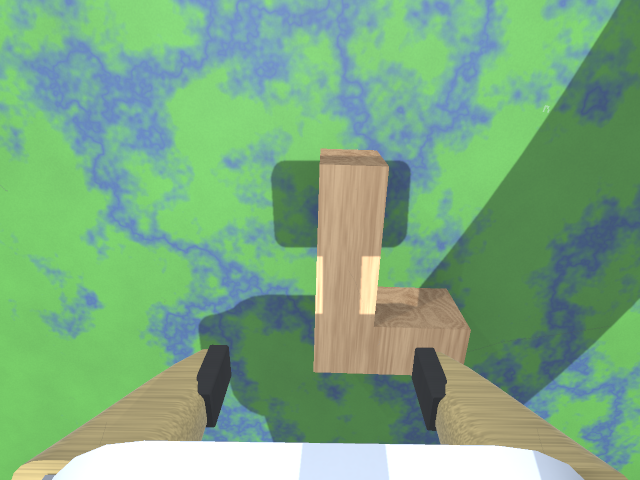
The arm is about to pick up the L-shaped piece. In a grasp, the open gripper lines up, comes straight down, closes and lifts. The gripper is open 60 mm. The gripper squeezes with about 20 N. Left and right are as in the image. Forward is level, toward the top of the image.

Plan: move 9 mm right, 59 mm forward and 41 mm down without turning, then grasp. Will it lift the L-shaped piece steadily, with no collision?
Yes.

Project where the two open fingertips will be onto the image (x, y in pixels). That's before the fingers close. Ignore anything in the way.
(266, 158) and (428, 160)

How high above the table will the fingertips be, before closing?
21 mm
